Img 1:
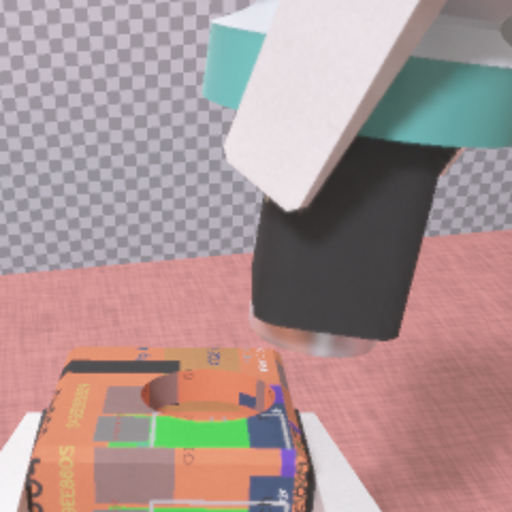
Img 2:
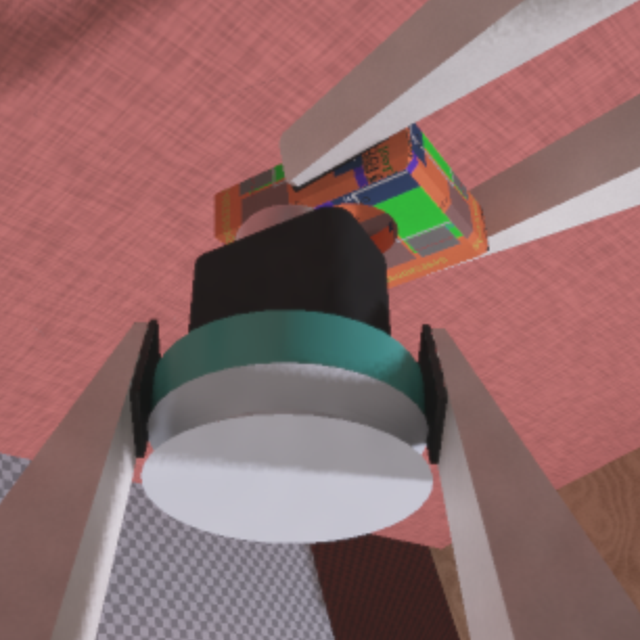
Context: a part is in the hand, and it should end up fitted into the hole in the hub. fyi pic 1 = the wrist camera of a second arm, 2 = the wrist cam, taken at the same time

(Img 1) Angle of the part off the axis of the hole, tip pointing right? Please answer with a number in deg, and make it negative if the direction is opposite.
-7
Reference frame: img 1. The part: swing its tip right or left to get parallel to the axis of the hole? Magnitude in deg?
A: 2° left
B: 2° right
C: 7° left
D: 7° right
D
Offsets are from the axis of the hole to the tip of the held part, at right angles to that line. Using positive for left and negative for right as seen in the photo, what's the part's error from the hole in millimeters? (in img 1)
-20 mm
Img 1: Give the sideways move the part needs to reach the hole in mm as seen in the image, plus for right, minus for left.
-20 mm
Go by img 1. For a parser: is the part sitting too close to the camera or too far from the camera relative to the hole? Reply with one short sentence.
It is too far from the camera.
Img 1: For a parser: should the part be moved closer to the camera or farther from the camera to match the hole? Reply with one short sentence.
It should be moved closer to the camera.
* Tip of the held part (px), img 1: [311, 333]
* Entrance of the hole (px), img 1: [207, 393]
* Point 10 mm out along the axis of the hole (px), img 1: [208, 346]
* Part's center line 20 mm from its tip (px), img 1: [332, 233]
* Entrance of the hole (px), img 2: [345, 236]
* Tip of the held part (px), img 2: [290, 241]
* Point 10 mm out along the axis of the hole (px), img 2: [348, 268]
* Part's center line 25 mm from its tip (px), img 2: [289, 327]
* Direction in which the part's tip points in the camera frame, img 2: [0.02, -0.82, 0.57]
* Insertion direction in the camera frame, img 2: [-0.03, -0.88, 0.48]
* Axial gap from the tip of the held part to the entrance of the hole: 0.011 m
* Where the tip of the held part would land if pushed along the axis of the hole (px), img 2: [288, 202]
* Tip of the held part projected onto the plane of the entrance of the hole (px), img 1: [307, 387]
